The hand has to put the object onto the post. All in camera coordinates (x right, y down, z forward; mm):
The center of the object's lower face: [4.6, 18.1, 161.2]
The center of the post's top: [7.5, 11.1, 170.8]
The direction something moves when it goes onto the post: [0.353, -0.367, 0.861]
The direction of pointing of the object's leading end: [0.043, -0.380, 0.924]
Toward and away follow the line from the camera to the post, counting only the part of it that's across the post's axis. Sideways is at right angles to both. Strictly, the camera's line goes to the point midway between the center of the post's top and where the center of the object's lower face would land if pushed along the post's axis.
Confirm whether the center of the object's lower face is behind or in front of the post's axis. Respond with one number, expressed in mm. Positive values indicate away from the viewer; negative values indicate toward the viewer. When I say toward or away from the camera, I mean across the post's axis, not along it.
1.6
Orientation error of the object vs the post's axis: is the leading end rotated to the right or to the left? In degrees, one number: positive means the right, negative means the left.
-15
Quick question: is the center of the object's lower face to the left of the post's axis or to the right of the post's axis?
right
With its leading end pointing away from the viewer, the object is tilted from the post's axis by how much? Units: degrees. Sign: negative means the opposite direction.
10
